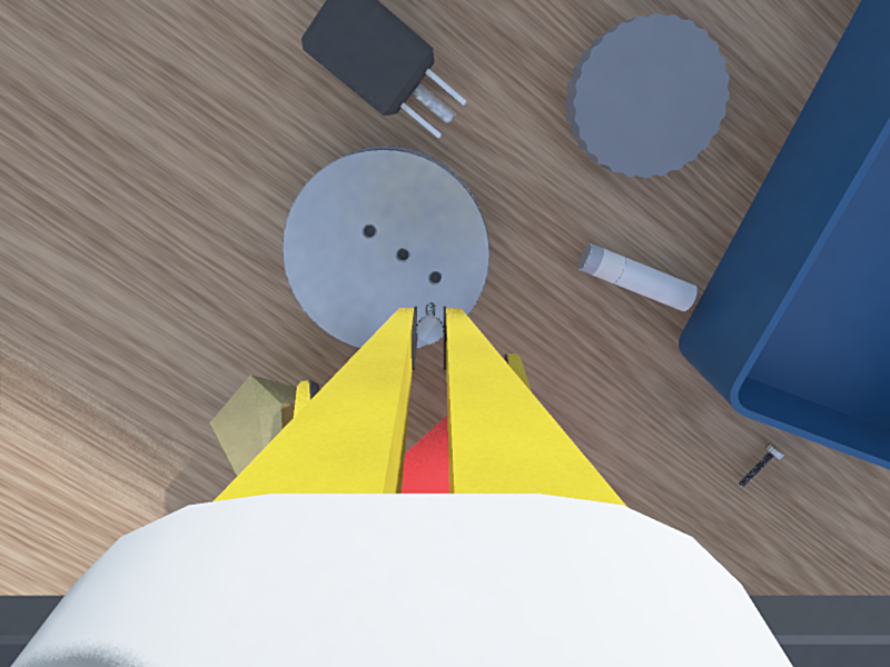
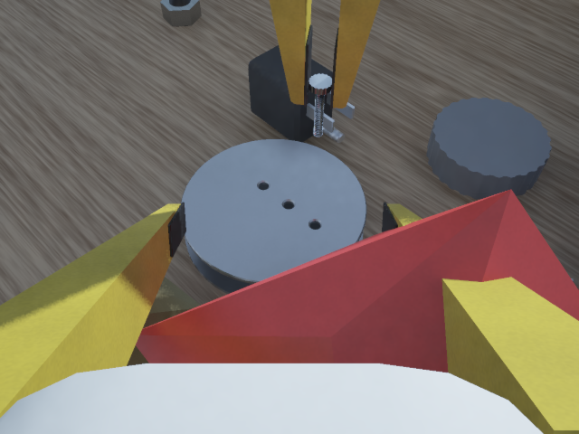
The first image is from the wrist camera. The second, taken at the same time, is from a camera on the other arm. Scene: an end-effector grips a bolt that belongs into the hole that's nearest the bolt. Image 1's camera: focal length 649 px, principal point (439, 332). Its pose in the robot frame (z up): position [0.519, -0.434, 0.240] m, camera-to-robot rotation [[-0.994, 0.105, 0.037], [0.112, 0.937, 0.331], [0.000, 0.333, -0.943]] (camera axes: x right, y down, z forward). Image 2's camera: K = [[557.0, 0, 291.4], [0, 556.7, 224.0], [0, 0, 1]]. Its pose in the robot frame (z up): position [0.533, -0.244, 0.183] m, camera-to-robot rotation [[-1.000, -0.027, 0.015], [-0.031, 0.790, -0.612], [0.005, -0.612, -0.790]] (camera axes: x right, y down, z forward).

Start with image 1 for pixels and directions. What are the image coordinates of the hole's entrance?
(435, 278)
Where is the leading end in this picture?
(430, 306)
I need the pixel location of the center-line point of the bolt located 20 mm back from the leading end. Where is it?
(429, 329)
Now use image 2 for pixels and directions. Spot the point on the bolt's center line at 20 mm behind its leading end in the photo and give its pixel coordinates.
(320, 84)
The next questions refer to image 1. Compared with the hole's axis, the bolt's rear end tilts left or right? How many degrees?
0°
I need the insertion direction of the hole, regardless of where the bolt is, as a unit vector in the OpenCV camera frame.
[0.00, -0.33, 0.94]
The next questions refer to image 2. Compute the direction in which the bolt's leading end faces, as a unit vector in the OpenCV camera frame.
[0.00, 0.61, 0.79]
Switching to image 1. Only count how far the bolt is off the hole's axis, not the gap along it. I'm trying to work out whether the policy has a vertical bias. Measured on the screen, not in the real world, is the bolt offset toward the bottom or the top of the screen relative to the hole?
Top
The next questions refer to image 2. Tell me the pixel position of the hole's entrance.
(315, 224)
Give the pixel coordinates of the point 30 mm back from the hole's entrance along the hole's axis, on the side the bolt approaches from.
(318, 170)
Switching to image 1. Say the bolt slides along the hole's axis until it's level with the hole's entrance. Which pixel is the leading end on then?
(432, 270)
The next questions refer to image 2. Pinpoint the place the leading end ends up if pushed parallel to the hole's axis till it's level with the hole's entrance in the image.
(313, 218)
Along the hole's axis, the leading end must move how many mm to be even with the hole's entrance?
44 mm
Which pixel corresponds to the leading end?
(317, 134)
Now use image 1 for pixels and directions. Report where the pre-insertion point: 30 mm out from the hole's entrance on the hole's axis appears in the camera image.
(435, 302)
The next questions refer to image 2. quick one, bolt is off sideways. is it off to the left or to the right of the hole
to the left
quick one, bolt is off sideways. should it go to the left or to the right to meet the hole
to the right
